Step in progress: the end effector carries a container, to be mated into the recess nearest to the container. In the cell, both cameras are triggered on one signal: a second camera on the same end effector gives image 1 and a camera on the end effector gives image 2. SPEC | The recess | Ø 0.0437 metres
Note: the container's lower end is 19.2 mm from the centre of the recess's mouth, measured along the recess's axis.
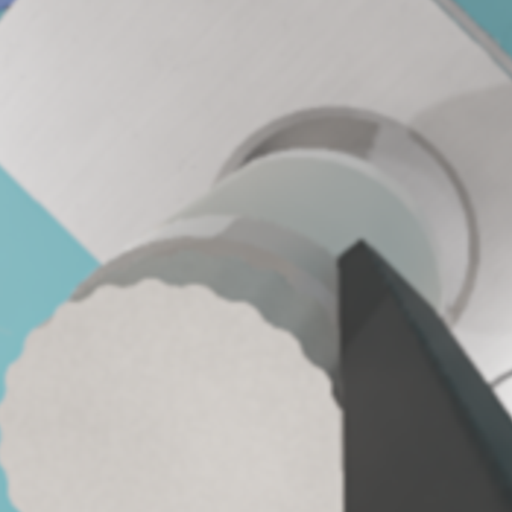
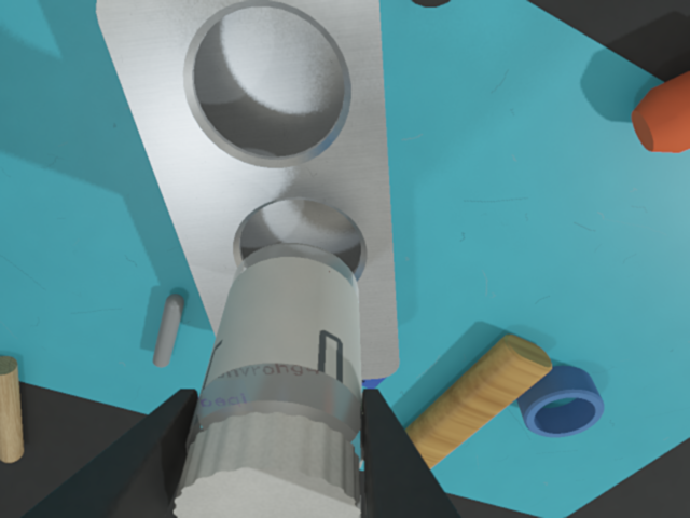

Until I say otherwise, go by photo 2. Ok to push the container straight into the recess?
Yes. It's lined up and straight, so push it straight in.
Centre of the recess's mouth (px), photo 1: [338, 245]
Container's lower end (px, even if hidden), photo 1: [315, 276]
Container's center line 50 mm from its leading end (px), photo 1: [228, 387]
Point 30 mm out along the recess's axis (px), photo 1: [299, 294]
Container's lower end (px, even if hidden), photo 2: [295, 290]
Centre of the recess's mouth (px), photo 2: [300, 255]
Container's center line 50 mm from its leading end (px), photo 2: [279, 424]
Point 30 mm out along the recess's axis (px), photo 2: [293, 313]
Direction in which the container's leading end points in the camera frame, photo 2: [0.00, -0.60, 0.80]
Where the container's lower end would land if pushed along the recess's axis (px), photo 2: [300, 254]
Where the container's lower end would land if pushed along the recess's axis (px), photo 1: [339, 247]

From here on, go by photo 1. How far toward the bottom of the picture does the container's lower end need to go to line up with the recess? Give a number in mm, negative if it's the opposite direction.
-0.2
